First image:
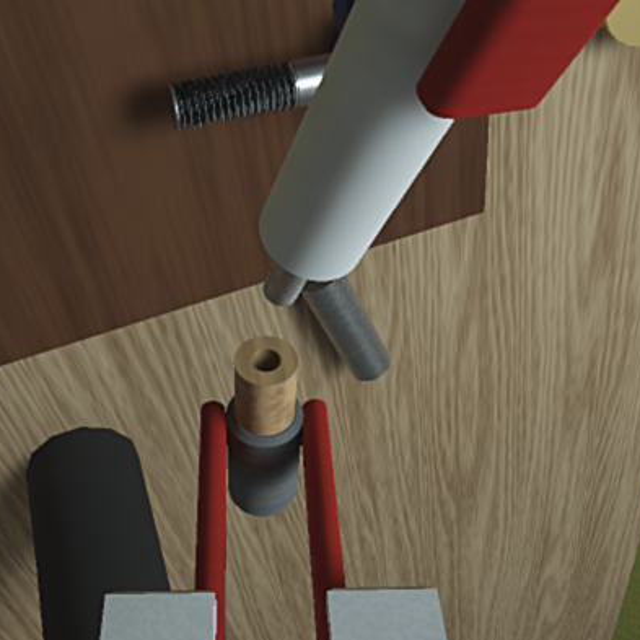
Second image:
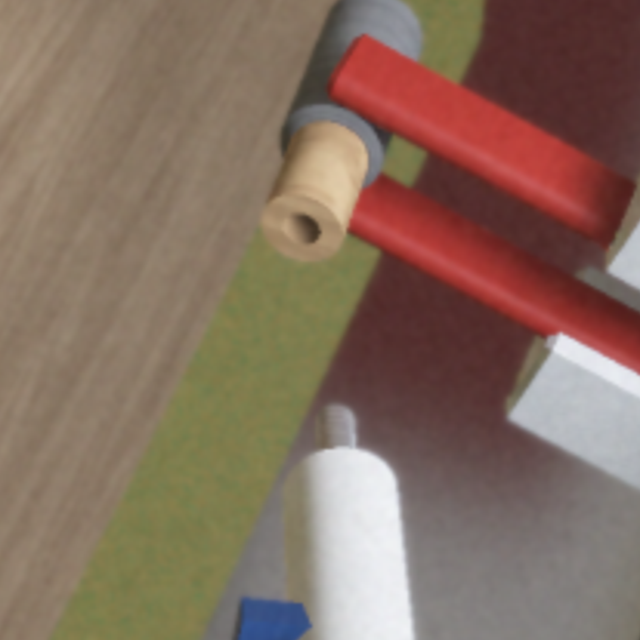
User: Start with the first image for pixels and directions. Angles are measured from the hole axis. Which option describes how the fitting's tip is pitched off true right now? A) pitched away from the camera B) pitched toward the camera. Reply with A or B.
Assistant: A
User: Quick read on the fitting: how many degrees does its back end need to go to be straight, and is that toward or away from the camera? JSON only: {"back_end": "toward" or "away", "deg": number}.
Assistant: {"back_end": "away", "deg": 11.6}
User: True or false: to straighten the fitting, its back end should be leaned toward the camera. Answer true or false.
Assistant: false
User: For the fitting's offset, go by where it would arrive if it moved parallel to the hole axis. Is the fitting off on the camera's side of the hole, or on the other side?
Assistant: the camera's side
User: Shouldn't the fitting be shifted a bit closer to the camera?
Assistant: No
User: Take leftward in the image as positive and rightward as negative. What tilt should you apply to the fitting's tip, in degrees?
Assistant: -14.9°
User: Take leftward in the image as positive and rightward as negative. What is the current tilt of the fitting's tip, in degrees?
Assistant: 14.9°
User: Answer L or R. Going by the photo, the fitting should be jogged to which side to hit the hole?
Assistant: L
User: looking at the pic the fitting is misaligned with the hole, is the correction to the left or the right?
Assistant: to the left
